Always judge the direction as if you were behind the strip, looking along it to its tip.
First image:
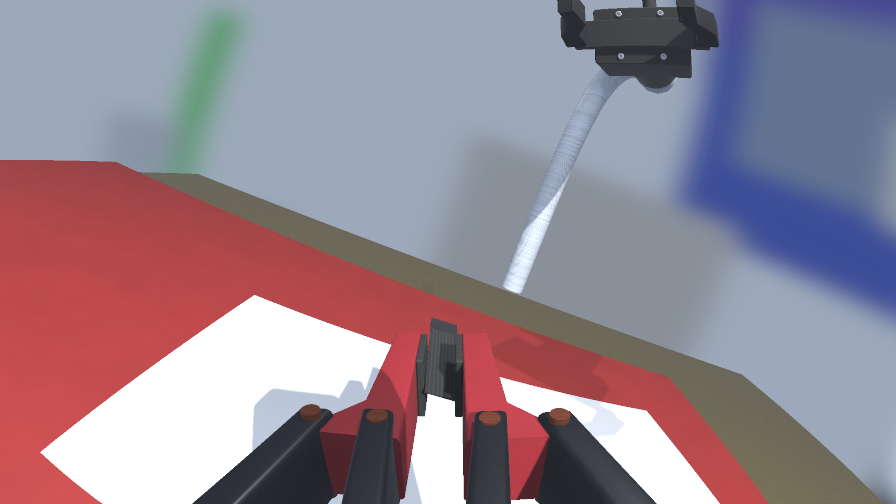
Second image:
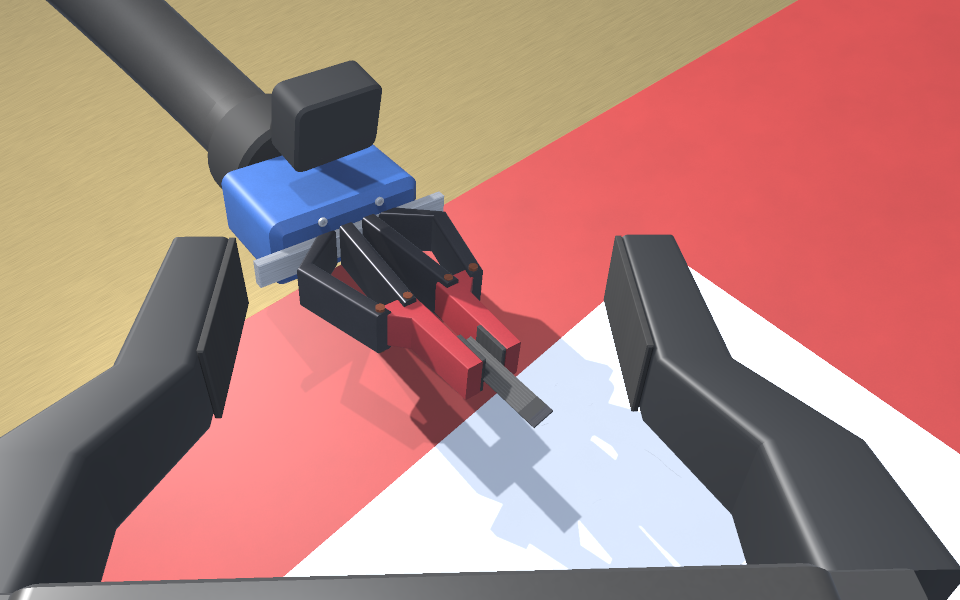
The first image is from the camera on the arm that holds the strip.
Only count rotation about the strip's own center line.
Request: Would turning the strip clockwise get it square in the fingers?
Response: No
